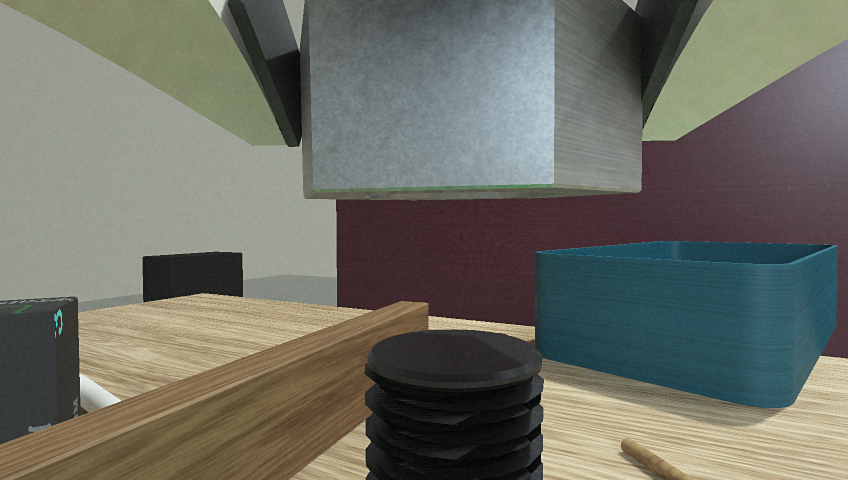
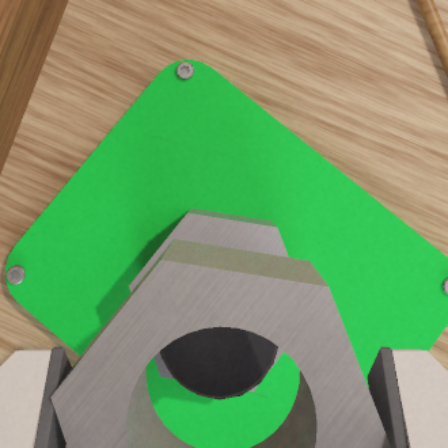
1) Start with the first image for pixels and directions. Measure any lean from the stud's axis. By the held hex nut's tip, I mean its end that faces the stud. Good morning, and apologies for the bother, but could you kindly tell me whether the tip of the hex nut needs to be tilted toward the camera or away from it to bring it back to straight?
Toward
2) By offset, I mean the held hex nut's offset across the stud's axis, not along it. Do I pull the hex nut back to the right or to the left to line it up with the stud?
left
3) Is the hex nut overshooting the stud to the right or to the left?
right
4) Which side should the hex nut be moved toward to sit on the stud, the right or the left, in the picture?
left
